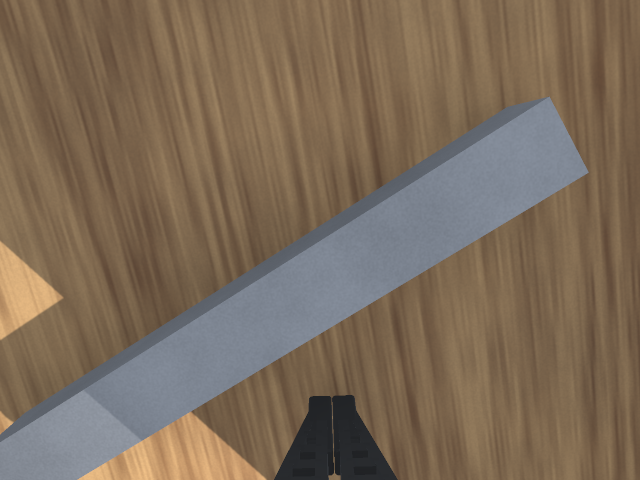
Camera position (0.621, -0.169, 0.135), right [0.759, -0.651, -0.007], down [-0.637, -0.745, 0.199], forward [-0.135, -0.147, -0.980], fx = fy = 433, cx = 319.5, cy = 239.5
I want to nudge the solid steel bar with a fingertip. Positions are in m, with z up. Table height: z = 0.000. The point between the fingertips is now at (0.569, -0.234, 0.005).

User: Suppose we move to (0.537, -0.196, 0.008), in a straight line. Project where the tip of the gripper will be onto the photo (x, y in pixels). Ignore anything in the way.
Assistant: (180, 390)

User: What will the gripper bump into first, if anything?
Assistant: The solid steel bar

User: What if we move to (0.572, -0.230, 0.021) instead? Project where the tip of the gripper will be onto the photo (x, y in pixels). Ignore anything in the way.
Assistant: (331, 424)

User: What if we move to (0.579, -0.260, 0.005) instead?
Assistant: (404, 443)

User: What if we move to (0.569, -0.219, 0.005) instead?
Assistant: (303, 375)
